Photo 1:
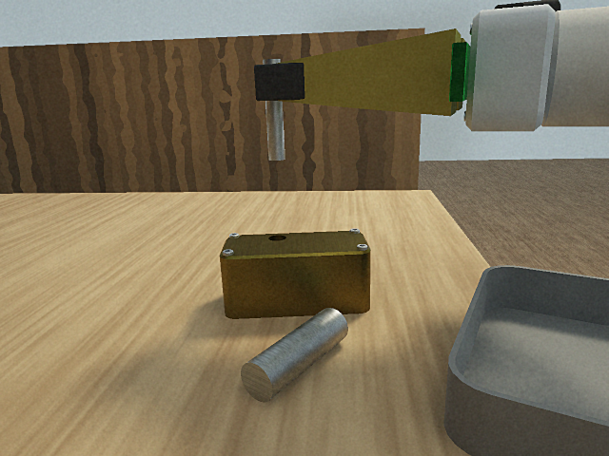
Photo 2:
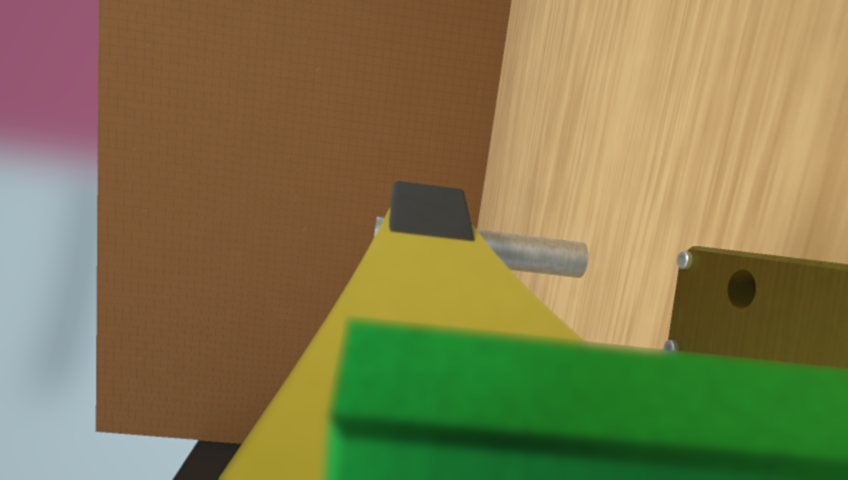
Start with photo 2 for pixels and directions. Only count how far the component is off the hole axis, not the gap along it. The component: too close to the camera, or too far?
Too close
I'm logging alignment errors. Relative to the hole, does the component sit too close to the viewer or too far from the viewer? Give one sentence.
It sits too close to the viewer.
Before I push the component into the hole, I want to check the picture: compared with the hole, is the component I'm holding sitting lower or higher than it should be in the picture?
higher
